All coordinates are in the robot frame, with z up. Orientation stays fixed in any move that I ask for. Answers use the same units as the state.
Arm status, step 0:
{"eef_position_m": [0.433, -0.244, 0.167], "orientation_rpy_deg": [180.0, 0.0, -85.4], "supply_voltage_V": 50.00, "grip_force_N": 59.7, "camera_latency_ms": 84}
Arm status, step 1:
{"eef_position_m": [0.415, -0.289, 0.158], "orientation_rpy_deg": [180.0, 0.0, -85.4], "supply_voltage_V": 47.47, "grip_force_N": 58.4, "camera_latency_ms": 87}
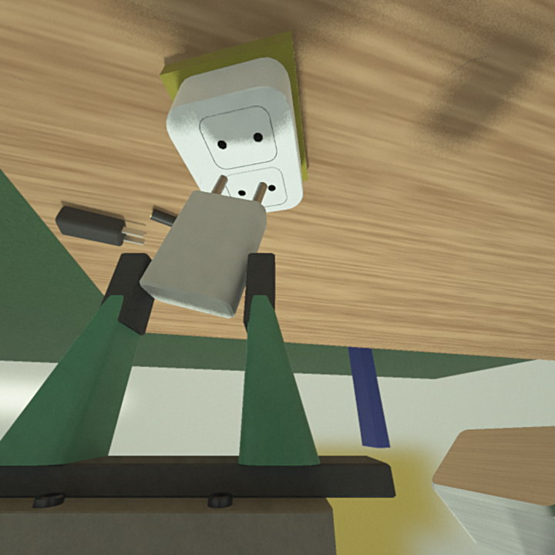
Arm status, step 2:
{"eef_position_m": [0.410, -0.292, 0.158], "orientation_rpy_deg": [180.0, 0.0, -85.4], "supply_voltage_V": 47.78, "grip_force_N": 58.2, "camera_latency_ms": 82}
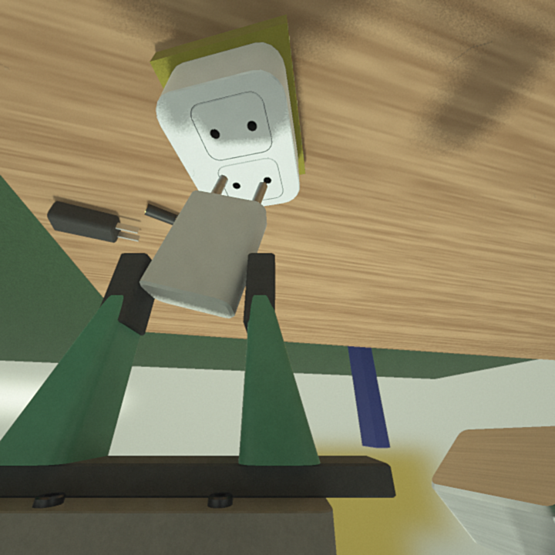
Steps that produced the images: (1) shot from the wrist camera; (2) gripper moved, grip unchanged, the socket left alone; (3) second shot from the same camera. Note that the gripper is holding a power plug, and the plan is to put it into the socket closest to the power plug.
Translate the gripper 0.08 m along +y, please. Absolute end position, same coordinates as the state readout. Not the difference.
[0.410, -0.212, 0.158]
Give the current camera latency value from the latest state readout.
82 ms
